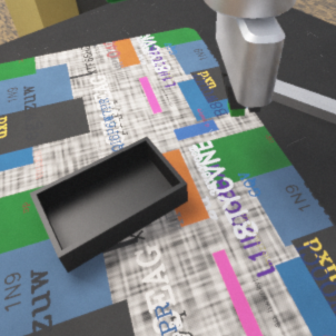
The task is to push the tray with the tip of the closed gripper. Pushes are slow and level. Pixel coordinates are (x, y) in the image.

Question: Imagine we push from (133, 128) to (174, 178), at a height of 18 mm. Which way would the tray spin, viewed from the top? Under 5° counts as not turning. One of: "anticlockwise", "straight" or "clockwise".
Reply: clockwise
